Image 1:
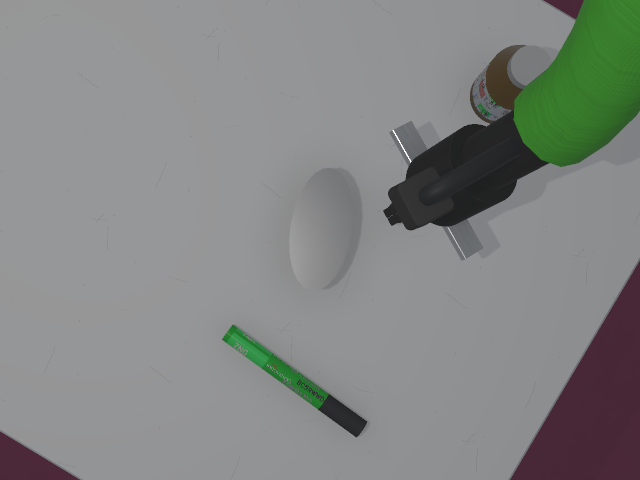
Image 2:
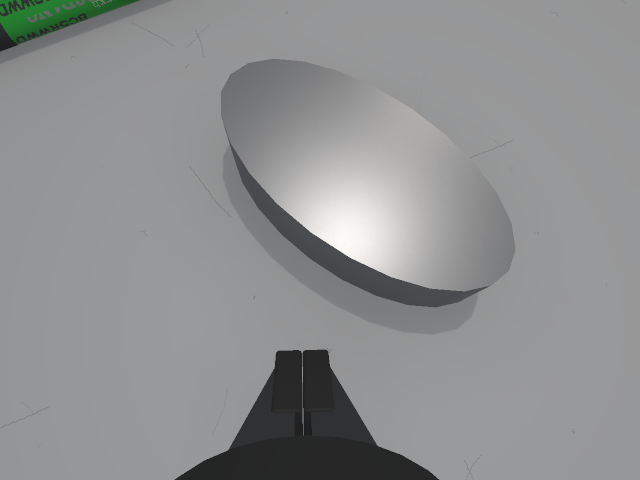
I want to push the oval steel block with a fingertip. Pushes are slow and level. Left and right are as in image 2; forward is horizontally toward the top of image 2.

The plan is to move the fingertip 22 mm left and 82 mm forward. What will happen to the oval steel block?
It slides, and turns clockwise by about 20° (seen from above).
